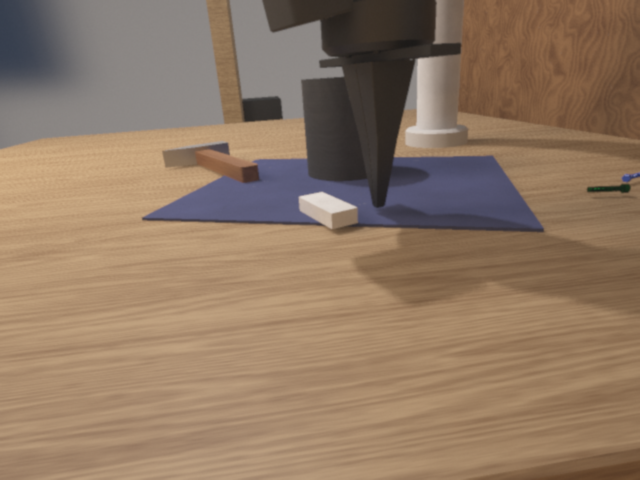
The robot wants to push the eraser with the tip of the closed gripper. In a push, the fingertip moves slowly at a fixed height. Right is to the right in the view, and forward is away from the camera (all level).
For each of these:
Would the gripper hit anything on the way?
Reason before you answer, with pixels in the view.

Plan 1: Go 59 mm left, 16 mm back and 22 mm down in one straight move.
Path of the gripper's tip: (378, 206) to (303, 245)
Height above the table: 5 mm to -17 mm
After 15 mm, a finger hits the table at (358, 216).
Answer: Yes
